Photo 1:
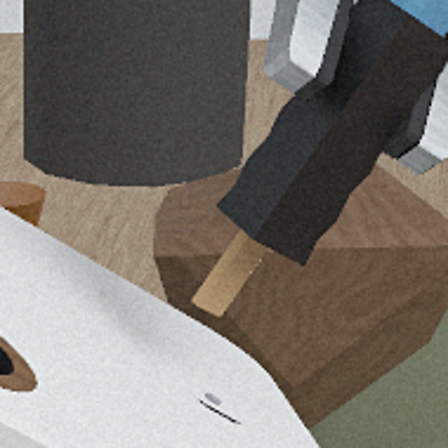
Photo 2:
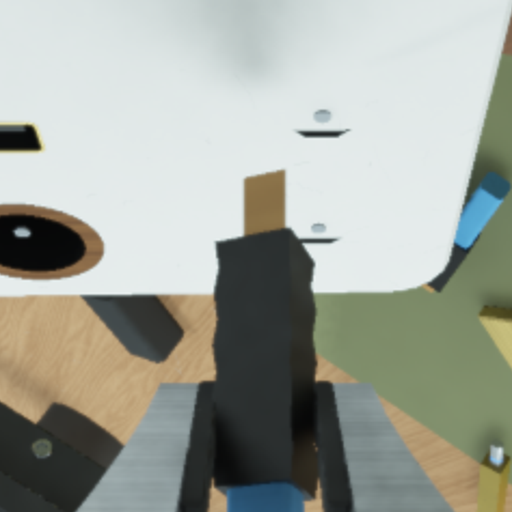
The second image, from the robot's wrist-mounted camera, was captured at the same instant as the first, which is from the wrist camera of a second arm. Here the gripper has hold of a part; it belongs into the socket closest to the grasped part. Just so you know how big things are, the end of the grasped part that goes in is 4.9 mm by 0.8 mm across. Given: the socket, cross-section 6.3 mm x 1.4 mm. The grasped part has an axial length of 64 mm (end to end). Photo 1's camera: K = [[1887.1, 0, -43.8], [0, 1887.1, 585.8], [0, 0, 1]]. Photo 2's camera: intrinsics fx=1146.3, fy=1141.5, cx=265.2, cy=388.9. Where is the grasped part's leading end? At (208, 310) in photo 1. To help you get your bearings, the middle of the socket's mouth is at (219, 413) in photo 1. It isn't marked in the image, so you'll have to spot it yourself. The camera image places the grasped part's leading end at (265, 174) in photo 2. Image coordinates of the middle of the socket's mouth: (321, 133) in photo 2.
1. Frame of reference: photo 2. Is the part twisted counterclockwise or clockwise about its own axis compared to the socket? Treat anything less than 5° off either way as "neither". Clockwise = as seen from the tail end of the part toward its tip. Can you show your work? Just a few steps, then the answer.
Across its tip, its midline runs from (245, 179) to (286, 170)
Matched to the socket, that would run from (244, 175) to (287, 174)
So it's rolled about 20° counterclockwise
Answer: Counterclockwise
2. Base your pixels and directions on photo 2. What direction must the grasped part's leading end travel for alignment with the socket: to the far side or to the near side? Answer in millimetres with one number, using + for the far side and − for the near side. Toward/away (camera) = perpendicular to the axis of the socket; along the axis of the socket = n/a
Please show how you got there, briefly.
Photo 2: tip at (265, 174), socket at (321, 133)
Photo 1: tip at (208, 310), socket at (219, 413)
Let g be the gap along the axis, d the offset away from photo 2's camera, and s the offset to the right in photo 2
s ≈ -6.3 mm
In photo 2 it looks 4.1 mm out along the axis: 0.81 g + 0.58 d + 0.02 s = 4.1
In photo 1 it looks 8.2 mm out along the axis: 0.98 g - 0.19 d + 0.09 s = 8.2
Solving: g = 8.2 mm, d = -4.1 mm
Answer: 4.1
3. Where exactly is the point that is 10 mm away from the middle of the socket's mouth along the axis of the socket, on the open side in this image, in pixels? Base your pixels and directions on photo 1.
(273, 337)
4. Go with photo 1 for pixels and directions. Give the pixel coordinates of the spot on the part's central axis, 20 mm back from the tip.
(317, 152)
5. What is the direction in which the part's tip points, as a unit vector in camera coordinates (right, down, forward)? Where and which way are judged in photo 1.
[-0.53, 0.77, 0.35]
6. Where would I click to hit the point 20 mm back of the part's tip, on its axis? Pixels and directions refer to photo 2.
(265, 341)
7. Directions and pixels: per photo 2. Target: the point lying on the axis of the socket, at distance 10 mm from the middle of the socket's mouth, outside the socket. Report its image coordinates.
(323, 209)
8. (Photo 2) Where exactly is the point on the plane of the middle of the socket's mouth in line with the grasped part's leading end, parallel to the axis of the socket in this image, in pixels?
(265, 112)
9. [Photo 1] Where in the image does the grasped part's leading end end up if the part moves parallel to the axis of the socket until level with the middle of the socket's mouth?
(165, 372)
